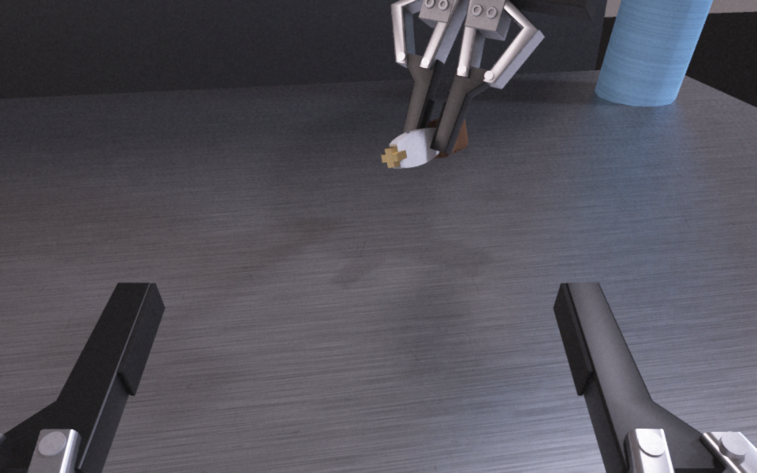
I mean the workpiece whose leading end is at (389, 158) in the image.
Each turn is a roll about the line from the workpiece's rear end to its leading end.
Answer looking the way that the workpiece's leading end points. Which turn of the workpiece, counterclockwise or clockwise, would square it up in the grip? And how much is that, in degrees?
Counterclockwise, 20°
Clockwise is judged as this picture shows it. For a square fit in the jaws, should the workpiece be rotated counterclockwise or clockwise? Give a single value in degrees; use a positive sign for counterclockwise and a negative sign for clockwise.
-20
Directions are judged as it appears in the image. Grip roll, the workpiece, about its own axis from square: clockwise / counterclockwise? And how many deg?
Counterclockwise, 20°
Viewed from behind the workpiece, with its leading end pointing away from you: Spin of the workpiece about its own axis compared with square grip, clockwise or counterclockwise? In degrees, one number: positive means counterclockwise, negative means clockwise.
-20
